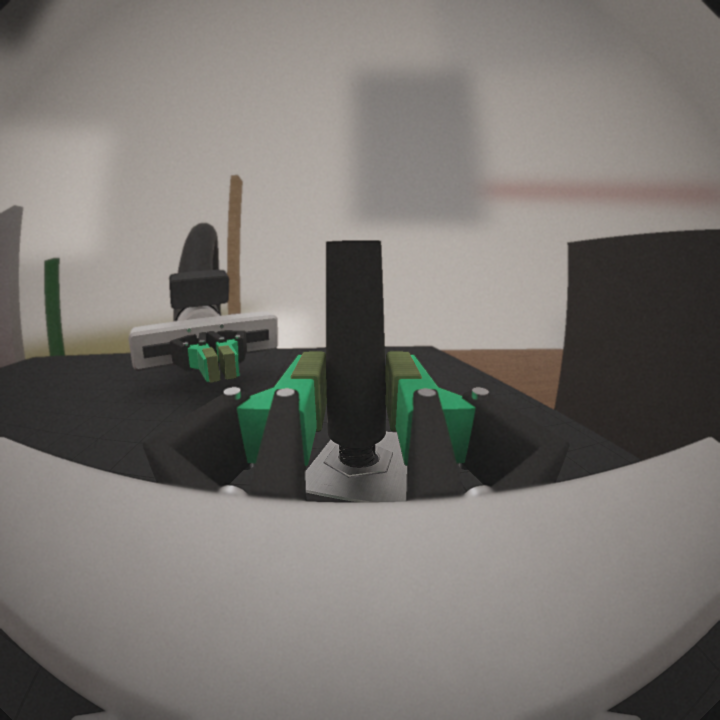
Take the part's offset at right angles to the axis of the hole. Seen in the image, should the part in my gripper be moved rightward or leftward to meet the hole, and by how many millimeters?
Rightward, 0.8 mm
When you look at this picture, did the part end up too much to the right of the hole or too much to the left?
left
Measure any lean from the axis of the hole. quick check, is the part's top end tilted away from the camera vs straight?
no
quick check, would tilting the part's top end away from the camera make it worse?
no
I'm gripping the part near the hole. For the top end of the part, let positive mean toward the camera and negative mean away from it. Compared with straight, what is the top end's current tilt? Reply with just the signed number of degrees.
8
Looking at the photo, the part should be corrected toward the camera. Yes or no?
No
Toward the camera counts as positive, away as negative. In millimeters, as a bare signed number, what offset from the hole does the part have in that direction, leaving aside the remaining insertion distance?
2.3
